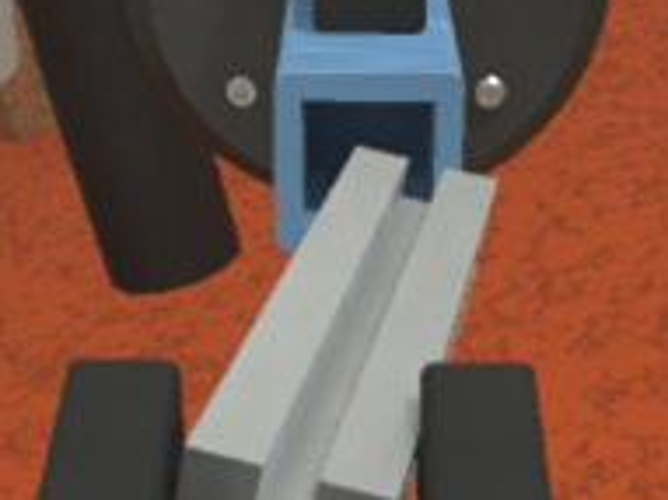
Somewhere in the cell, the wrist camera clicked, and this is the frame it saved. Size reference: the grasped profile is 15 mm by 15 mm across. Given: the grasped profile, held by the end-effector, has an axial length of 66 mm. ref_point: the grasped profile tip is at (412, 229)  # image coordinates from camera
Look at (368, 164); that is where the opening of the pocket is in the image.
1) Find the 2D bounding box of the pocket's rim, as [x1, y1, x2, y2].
[301, 100, 436, 227]

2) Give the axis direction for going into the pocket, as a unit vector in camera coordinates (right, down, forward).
[0.03, -0.46, 0.89]

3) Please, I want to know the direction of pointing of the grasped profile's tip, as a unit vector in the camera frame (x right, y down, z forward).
[0.20, -0.44, 0.87]

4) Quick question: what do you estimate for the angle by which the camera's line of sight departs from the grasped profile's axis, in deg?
22

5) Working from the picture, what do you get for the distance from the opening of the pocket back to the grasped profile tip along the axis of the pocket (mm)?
20.3

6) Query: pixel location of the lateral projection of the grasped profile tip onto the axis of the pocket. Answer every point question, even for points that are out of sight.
(368, 228)

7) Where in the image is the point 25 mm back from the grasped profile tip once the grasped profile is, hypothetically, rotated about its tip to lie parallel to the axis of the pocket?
(420, 328)

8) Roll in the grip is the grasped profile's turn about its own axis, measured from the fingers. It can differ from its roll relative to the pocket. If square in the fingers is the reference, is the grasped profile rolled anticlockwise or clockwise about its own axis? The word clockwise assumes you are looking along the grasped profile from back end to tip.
clockwise

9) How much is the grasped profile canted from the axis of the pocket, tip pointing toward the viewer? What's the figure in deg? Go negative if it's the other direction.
-1

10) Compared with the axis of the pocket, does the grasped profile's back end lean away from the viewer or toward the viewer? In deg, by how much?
1° toward

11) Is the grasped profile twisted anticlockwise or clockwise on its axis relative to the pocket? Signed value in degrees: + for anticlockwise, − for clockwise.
-10

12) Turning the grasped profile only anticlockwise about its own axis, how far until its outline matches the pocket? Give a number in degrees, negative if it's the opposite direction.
10

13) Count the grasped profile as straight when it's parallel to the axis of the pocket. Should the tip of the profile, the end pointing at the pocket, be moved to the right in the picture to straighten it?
No

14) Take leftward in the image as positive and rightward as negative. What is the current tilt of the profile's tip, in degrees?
-10°
